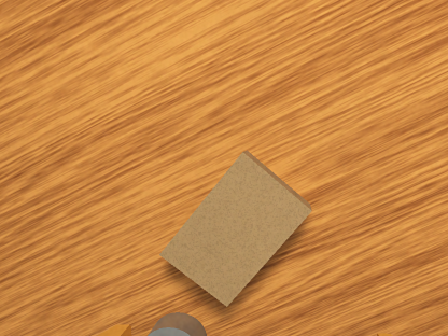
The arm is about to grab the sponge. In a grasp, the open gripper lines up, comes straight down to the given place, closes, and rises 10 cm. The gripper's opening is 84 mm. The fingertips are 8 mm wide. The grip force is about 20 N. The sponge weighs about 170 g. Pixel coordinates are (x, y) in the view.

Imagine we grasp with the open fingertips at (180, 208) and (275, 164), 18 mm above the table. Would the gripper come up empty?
Yes
